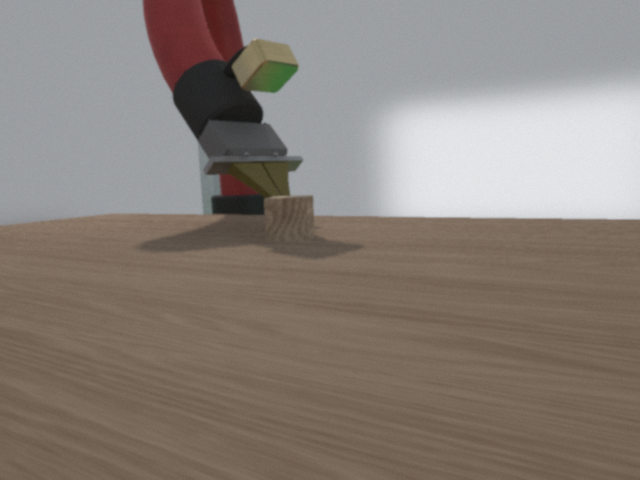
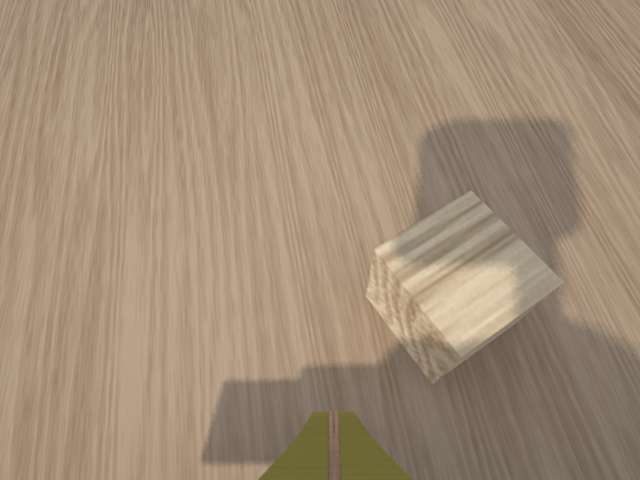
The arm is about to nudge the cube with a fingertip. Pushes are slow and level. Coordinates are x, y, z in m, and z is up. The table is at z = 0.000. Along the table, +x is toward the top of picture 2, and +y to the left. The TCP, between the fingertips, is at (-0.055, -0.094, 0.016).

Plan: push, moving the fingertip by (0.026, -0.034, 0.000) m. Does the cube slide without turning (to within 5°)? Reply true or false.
false

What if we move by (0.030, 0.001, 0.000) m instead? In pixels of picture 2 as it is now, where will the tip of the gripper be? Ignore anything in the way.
(327, 297)
